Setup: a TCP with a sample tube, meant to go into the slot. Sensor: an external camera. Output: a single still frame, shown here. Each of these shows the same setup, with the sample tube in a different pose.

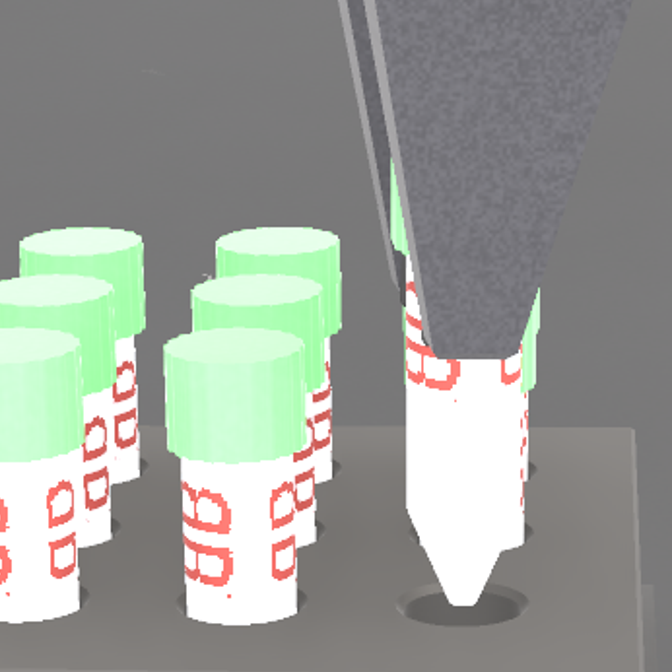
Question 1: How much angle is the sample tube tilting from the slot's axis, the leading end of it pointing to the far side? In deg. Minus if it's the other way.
3.4

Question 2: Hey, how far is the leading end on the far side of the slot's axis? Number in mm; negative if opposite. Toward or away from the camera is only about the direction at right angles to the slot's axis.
0.0

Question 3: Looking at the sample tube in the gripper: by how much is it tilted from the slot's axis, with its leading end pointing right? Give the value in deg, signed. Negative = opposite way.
-0.5

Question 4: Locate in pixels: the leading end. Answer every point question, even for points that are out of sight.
(462, 600)

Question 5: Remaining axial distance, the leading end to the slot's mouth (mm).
0.2 mm

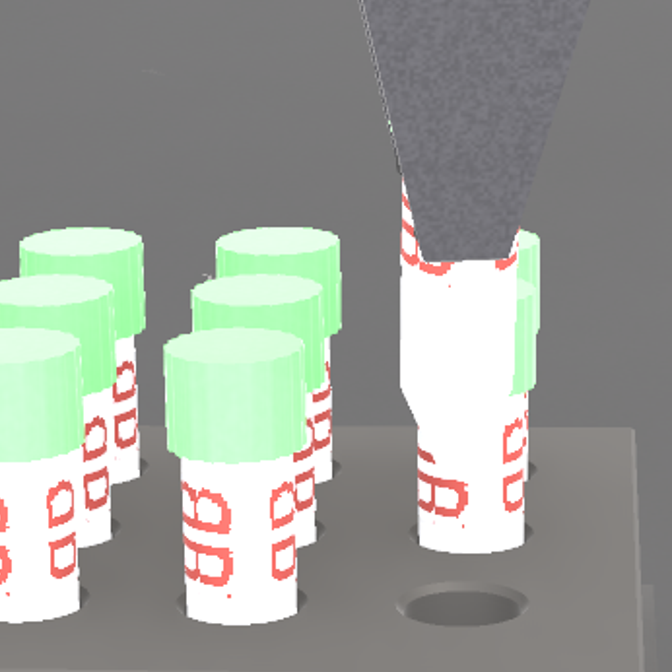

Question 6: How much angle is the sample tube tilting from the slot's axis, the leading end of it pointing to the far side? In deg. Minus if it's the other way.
12.1

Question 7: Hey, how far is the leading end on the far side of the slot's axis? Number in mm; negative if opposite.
2.5

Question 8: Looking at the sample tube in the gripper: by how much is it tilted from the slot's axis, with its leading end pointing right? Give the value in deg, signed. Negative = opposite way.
-1.6

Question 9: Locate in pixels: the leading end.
(454, 471)

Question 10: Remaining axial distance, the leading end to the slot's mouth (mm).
9.9 mm

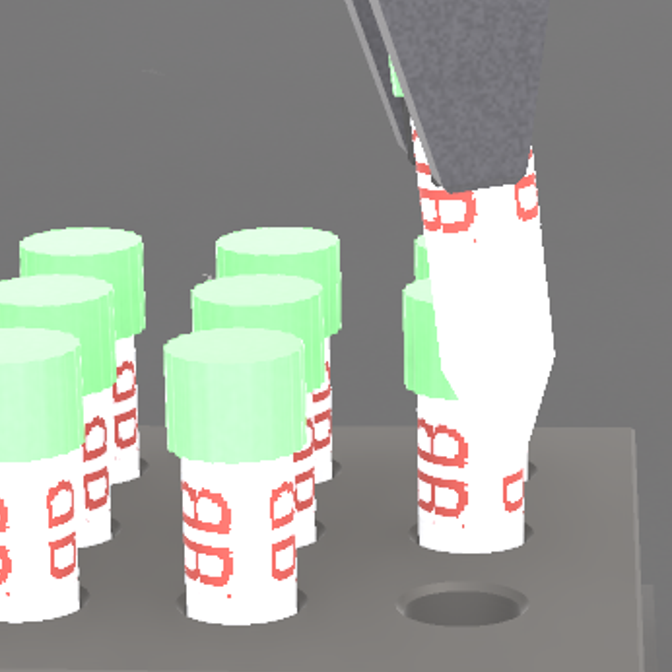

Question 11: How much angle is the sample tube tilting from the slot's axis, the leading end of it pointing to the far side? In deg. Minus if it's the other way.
-2.5

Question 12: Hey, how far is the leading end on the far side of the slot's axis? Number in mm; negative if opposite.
0.5

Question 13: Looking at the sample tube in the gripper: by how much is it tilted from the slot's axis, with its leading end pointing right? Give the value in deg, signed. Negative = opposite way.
6.4

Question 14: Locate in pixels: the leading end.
(509, 460)

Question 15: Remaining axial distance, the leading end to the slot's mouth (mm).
11.4 mm

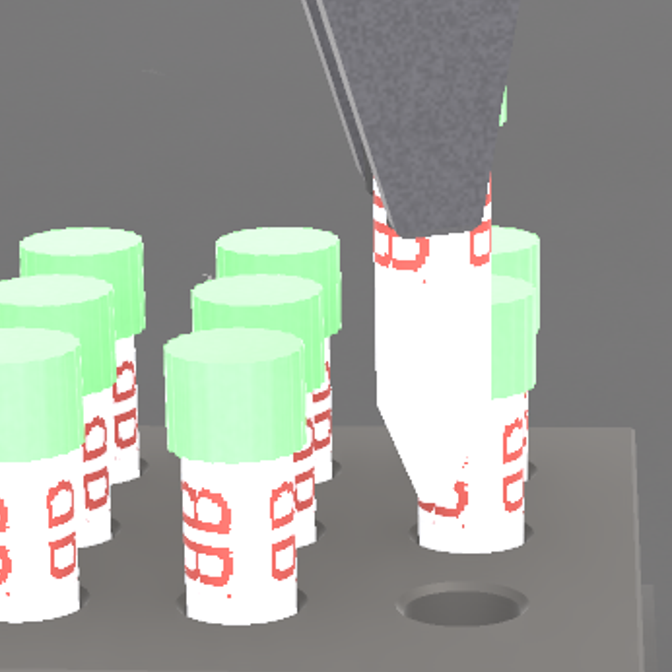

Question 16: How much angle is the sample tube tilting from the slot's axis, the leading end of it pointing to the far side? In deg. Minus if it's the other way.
-0.7

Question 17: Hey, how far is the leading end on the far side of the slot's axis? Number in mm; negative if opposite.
-2.0

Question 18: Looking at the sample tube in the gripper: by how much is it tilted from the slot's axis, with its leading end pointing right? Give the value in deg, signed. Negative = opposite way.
-0.2

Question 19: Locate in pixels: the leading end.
(434, 499)

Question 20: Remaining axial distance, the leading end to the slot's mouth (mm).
9.1 mm

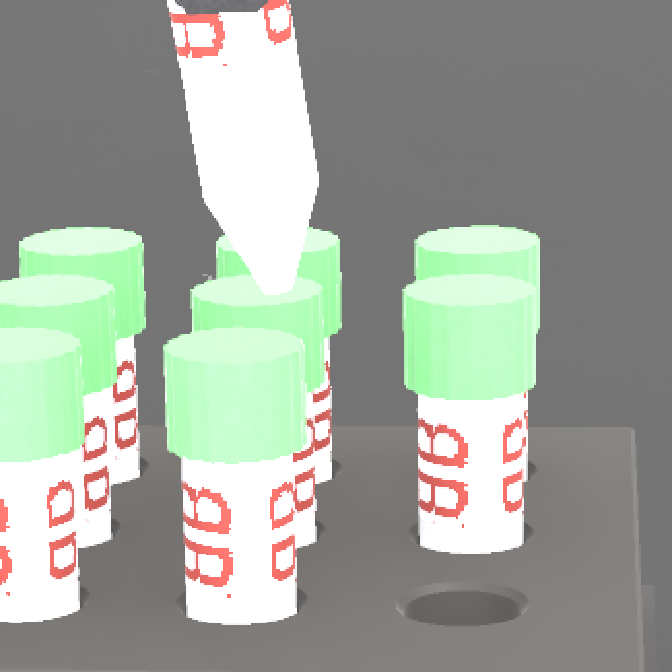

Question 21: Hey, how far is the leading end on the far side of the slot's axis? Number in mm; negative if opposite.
-1.7

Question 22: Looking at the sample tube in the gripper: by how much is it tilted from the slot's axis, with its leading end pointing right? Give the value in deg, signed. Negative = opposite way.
8.1

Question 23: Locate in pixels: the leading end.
(278, 290)

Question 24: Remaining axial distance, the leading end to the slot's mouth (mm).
25.5 mm

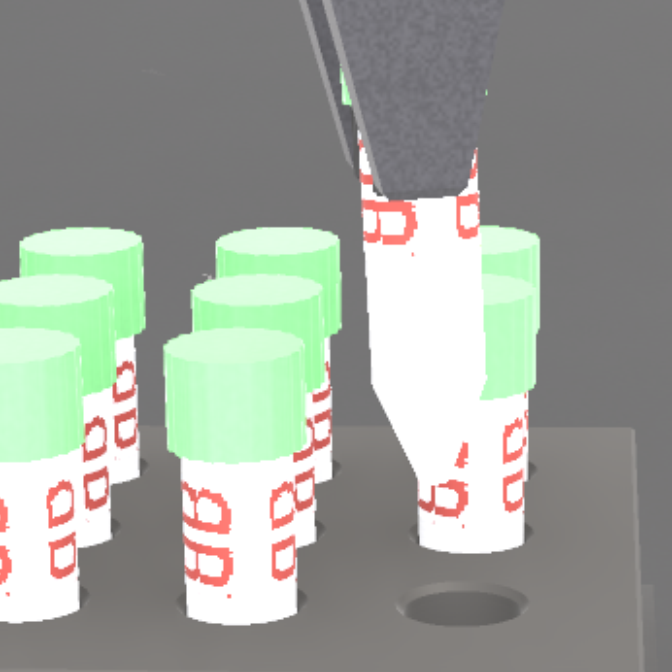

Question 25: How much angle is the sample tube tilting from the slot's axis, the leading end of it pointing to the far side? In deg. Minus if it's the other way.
-5.5

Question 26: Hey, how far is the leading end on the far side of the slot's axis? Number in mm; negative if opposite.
-2.0

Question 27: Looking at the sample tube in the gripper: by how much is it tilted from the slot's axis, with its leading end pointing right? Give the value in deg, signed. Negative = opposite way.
2.3

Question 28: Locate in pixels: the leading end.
(434, 481)

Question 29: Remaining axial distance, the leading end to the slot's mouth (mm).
10.5 mm

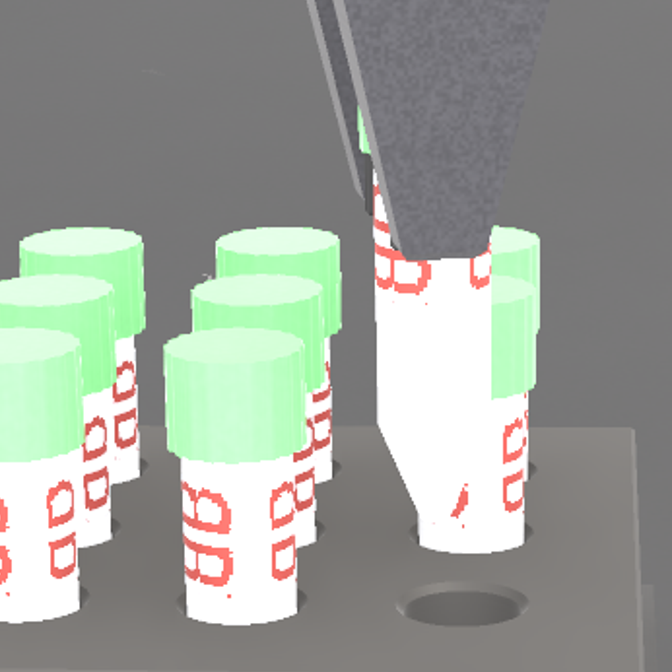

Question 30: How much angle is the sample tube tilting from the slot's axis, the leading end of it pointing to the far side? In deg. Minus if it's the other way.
0.0

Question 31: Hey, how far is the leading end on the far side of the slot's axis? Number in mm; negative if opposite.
-0.4

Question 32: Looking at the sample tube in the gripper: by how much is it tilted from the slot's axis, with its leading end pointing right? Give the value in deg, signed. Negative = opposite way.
0.0

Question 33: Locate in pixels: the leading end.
(435, 518)

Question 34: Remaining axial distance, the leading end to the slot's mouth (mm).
7.1 mm

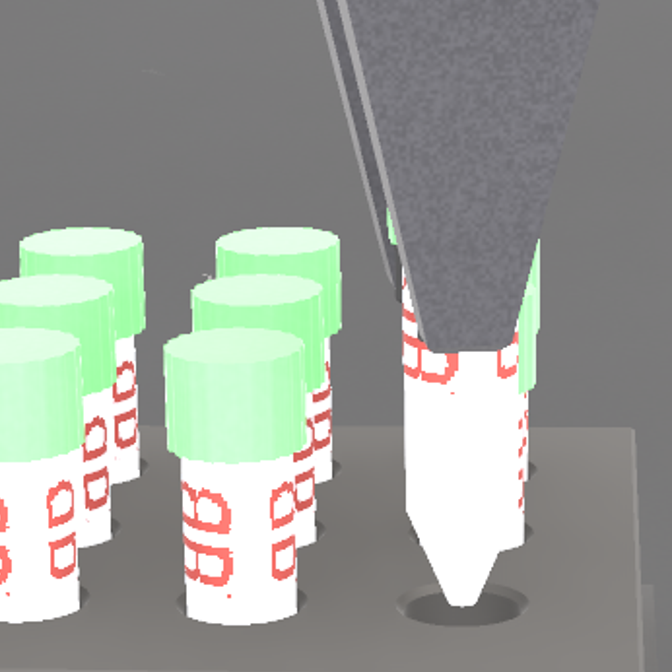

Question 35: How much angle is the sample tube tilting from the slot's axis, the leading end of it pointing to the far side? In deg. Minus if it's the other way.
0.0

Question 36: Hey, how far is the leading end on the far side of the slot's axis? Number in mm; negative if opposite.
0.0

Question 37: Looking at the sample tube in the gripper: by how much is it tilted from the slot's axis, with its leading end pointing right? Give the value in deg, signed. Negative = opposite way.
0.0

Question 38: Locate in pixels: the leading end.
(462, 601)

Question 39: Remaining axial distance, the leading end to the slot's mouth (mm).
0.1 mm
